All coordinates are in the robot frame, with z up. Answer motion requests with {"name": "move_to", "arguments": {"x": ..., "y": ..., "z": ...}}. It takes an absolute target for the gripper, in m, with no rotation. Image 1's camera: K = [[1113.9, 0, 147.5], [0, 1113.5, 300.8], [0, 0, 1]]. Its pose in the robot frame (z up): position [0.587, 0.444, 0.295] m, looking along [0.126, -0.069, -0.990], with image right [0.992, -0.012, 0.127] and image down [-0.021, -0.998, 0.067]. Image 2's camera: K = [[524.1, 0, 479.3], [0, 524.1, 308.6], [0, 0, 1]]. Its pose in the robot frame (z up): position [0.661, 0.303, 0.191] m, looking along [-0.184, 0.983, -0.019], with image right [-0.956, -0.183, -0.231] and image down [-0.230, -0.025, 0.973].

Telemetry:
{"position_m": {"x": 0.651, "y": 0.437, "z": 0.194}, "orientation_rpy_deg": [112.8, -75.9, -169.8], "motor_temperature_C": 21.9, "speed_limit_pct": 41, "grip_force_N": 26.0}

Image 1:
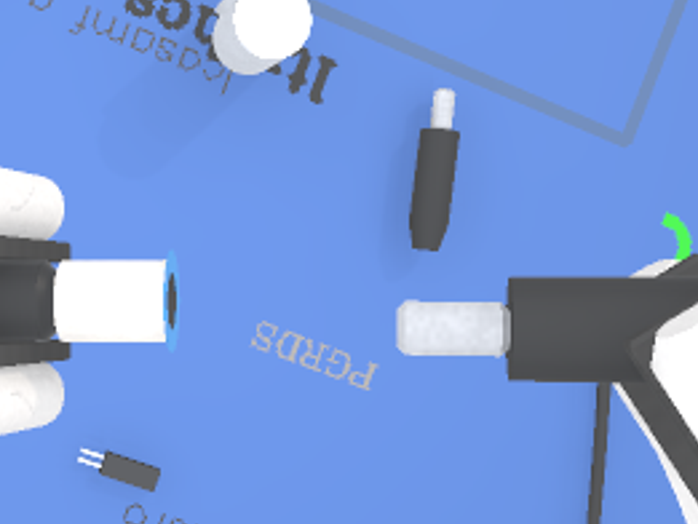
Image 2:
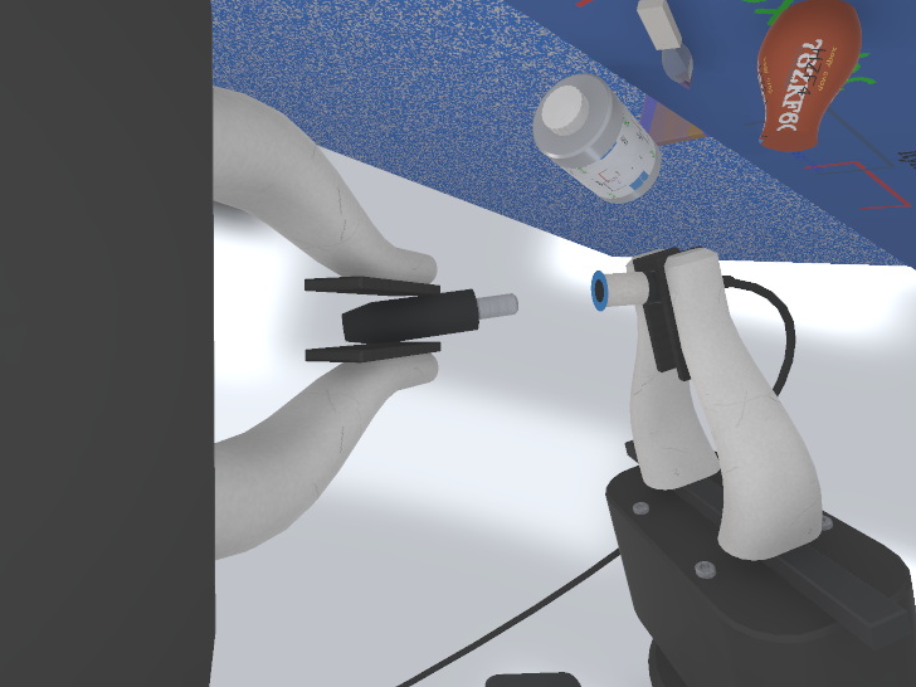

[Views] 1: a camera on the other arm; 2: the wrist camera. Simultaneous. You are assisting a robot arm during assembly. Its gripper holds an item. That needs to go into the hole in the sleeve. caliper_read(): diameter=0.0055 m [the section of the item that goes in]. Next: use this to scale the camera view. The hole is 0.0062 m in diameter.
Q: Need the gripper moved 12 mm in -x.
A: {"name": "move_to", "arguments": {"x": 0.639, "y": 0.437, "z": 0.194}}
